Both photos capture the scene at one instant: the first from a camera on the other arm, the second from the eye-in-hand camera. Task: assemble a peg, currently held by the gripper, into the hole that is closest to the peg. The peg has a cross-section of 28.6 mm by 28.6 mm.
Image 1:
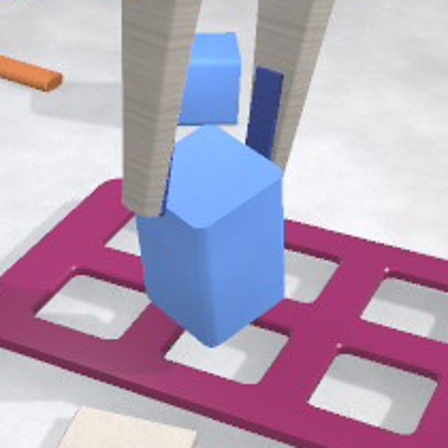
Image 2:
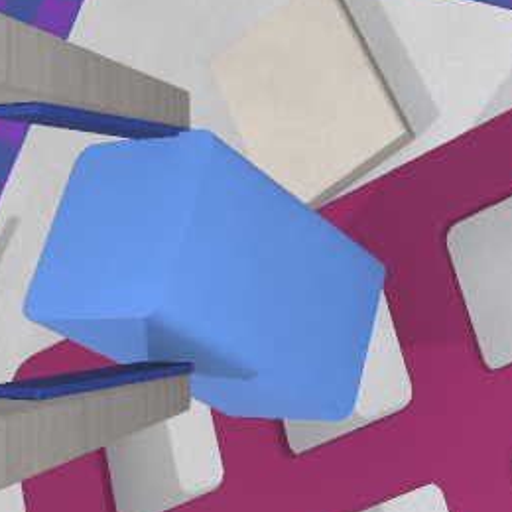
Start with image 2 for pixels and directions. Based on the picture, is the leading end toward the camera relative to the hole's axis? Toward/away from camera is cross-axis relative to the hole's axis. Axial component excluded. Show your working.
Image 2: leading end at (302, 338), hole at (326, 357)
Image 1: leading end at (215, 293), hole at (227, 341)
Let g be the gap along the axis, d the offset away from image 2's camera, and s the offset downward in image 2
s ≈ -2.3 mm
In image 2 it looks 4.7 mm out along the axis: 0.55 g + 0.84 d + 0.01 s = 4.7
In image 1 it looks 12.7 mm out along the axis: 0.8 g - 0.5 d + 0.34 s = 12.7
Solving: g = 14.5 mm, d = -3.8 mm
Final answer: Yes
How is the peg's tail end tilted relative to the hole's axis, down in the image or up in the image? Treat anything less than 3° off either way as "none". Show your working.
Leading end at (302, 338)
30 mm back along its center line: (184, 266)
If it were straight, that would be at (190, 309)
The difference has a component of 41.1 px up in the image
At about 6.74 px/mm, that's 41.1 / 6.74 = 6.1 mm
Its tail end leans asin(6.1 / 30) = 12° that way, so its leading end points down in the image
Final answer: Up
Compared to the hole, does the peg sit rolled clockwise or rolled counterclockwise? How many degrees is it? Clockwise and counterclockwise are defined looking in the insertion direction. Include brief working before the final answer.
Across its leading end, its midline runs from (282, 418) to (322, 262)
Matched to the hole, that would run from (311, 412) to (295, 269)
So it's rolled about 24° clockwise
Final answer: 24° clockwise
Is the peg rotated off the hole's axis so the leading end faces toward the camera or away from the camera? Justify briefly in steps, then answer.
Leading end at (302, 338)
30 mm back along its center line: (184, 266)
If it were straight, that would be at (190, 309)
The difference has a component of 21.7 px away from the camera
At about 5.21 px/mm, that's 21.7 / 5.21 = 4.2 mm
Its tail end leans asin(4.2 / 30) = 8° that way, so its leading end points toward the camera
Final answer: Toward
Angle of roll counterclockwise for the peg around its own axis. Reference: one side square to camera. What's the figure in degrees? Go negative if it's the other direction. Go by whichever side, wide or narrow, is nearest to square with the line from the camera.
24
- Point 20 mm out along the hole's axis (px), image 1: (231, 282)
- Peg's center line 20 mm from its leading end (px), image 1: (210, 242)
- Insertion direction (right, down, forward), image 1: [0.01, 0.82, 0.58]
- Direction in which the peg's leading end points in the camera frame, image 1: [0.13, 0.66, 0.74]
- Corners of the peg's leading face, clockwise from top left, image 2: (260, 265), (388, 259), (351, 422), (218, 415)
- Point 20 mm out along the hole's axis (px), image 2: (263, 342)
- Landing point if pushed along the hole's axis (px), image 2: (346, 349)
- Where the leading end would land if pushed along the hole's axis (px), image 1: (213, 336)
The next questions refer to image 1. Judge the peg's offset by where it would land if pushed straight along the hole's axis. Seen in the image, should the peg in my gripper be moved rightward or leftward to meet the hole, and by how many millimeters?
Rightward, 4.0 mm
